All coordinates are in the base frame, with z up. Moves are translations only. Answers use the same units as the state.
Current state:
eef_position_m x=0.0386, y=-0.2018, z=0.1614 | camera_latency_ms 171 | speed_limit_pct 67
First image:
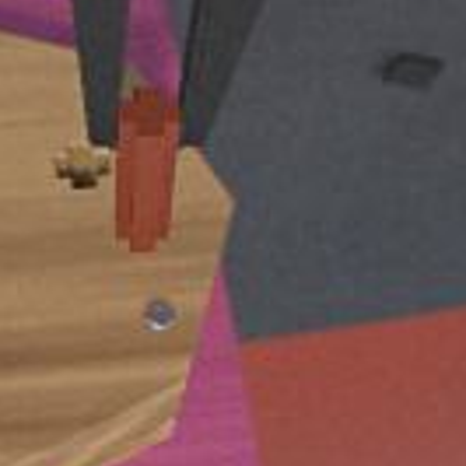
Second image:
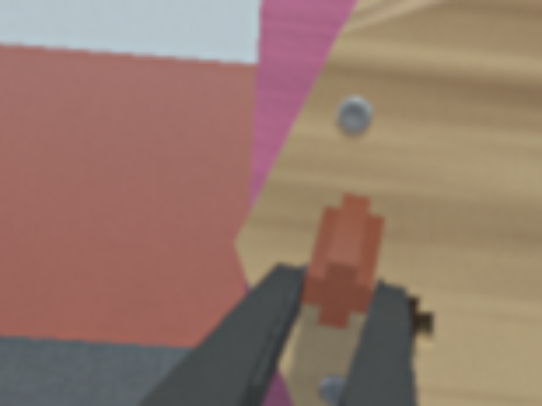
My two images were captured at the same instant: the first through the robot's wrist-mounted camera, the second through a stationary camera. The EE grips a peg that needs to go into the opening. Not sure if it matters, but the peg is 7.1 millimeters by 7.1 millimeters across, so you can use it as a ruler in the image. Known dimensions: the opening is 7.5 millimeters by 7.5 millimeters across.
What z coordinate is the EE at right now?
0.1614
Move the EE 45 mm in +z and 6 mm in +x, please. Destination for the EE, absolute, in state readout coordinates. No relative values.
x=0.0446, y=-0.2018, z=0.2064
